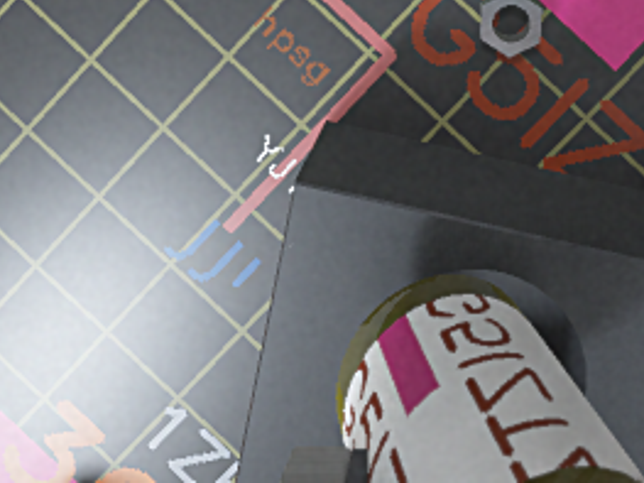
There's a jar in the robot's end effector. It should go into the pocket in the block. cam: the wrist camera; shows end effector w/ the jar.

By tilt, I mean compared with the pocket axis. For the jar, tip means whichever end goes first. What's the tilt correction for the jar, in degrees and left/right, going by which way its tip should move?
20° right

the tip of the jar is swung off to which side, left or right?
left

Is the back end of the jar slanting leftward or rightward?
It slants rightward.

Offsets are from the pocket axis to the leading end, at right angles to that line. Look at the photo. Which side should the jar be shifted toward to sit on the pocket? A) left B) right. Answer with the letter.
B

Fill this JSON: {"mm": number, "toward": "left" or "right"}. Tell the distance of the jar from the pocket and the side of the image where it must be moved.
{"mm": 7.8, "toward": "right"}

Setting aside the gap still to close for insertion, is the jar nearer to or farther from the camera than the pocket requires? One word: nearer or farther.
nearer
